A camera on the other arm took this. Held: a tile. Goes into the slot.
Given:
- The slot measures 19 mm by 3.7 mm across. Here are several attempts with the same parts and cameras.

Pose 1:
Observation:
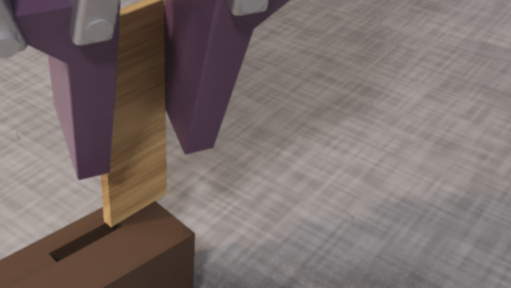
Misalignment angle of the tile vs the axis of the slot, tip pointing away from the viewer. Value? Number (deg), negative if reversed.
1.7

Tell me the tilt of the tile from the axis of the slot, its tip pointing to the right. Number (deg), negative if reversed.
0.8

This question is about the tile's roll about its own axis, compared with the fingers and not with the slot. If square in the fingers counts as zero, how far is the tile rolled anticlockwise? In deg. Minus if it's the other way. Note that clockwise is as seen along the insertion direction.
21.1

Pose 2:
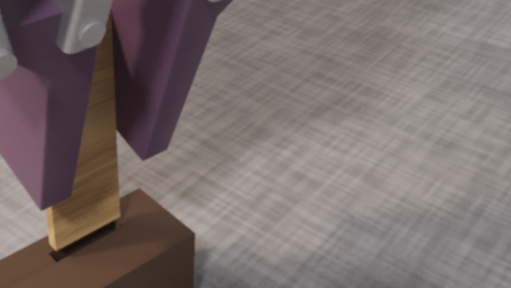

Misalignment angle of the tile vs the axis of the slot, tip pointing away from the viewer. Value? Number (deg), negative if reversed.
0.0

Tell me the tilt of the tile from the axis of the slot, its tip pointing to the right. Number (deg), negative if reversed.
0.0

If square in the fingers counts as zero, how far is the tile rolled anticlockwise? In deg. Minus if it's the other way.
0.0

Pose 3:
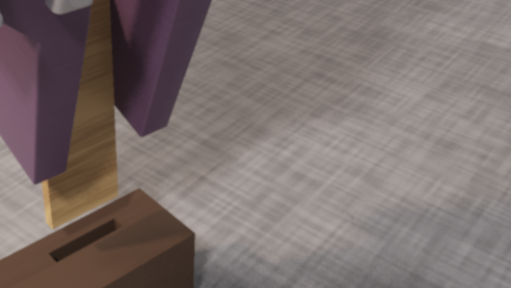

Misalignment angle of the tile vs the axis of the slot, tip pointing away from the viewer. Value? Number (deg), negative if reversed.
0.0

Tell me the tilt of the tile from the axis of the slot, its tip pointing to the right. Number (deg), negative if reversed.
0.0

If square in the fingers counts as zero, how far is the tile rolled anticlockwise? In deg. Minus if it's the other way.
1.4

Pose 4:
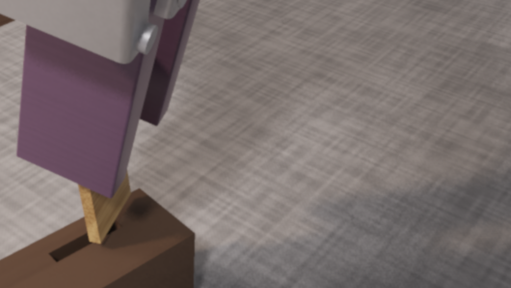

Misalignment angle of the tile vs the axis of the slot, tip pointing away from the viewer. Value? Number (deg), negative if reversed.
0.5

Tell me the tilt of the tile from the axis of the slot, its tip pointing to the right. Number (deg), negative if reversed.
5.5

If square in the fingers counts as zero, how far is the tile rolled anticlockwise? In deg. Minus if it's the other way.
0.0
